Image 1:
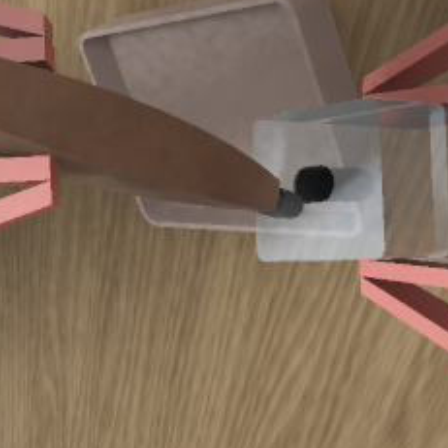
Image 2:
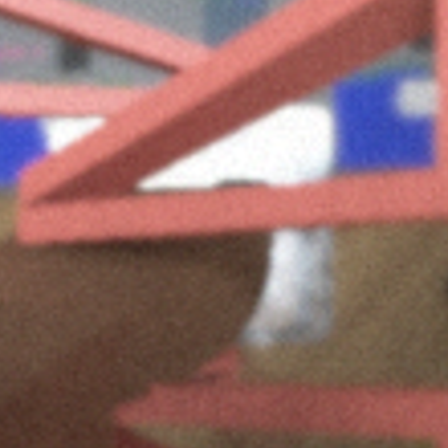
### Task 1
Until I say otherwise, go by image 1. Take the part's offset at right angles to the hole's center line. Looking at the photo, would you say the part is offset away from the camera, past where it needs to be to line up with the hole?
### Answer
Yes
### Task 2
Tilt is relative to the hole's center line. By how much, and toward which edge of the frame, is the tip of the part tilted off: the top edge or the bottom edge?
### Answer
10° toward the bottom edge
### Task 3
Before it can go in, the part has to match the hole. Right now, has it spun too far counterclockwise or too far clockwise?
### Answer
clockwise
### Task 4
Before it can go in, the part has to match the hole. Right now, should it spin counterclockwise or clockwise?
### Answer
counterclockwise
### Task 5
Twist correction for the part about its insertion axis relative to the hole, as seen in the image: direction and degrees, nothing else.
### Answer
counterclockwise 5°
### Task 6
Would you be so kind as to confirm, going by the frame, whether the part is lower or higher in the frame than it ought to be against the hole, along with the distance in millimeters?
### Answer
Lower, 1.9 mm
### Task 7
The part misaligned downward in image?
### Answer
Yes
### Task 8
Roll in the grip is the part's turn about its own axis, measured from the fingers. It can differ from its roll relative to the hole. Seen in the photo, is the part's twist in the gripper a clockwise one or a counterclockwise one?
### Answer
It's a clockwise twist.
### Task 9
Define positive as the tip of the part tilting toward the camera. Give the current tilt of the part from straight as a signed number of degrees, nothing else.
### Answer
-14
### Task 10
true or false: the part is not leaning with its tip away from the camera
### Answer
false
